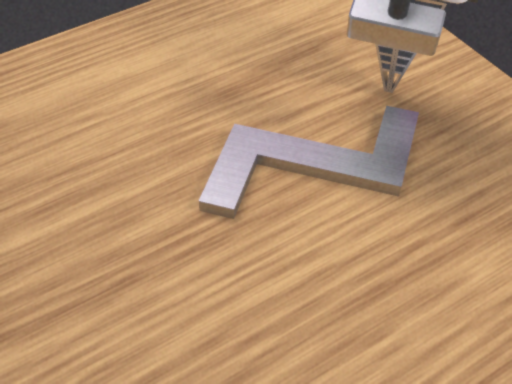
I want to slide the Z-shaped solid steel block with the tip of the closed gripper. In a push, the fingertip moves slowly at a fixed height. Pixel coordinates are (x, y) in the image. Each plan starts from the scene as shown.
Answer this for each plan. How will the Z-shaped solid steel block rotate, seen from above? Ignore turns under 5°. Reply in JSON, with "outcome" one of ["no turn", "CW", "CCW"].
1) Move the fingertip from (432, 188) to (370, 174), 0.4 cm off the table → {"outcome": "no turn"}
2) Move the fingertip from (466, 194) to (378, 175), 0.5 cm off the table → {"outcome": "no turn"}
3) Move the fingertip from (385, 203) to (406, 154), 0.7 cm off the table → {"outcome": "CCW"}
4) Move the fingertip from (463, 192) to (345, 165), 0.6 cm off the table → {"outcome": "no turn"}
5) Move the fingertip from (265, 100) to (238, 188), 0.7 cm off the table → {"outcome": "CCW"}
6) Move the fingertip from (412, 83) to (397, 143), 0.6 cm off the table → {"outcome": "CW"}
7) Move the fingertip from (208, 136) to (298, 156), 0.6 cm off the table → {"outcome": "no turn"}
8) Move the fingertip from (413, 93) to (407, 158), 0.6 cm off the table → {"outcome": "CW"}
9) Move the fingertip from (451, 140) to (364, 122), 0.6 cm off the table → {"outcome": "CCW"}
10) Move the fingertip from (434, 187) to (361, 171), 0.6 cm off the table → {"outcome": "no turn"}
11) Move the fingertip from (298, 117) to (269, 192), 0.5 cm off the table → {"outcome": "CCW"}
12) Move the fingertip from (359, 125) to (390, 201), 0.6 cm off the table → {"outcome": "CW"}
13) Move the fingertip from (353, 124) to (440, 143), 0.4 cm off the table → {"outcome": "CW"}
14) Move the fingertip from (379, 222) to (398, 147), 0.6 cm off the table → {"outcome": "CCW"}
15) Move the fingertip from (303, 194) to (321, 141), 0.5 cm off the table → {"outcome": "no turn"}
